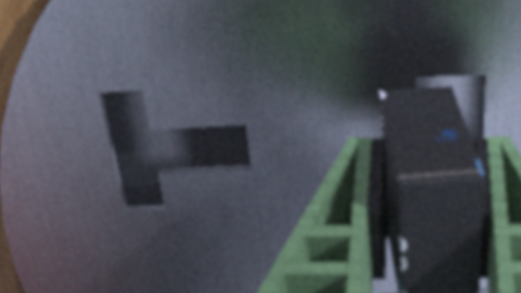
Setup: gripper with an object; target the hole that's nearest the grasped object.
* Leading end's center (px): (416, 152)
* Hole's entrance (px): (450, 138)
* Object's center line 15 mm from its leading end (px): (428, 198)
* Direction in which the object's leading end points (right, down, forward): [-0.15, -0.55, 0.82]
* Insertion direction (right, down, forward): [-0.09, -0.57, 0.82]
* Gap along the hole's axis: 10.3 mm
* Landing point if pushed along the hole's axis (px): (412, 123)

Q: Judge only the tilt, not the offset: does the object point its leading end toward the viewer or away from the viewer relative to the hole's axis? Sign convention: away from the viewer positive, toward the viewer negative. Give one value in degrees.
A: 0

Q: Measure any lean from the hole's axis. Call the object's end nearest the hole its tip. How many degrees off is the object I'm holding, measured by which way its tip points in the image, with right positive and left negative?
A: -4°

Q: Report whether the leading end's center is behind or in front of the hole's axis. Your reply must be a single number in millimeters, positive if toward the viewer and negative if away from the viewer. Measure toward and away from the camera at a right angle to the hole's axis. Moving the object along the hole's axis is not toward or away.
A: 4.6

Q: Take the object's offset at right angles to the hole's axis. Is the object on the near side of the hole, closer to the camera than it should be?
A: Yes

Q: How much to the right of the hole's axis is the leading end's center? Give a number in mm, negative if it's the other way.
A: -6.6

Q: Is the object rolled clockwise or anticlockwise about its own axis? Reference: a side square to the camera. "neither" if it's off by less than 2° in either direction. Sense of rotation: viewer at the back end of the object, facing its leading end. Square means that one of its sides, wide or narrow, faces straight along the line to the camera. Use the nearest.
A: Clockwise
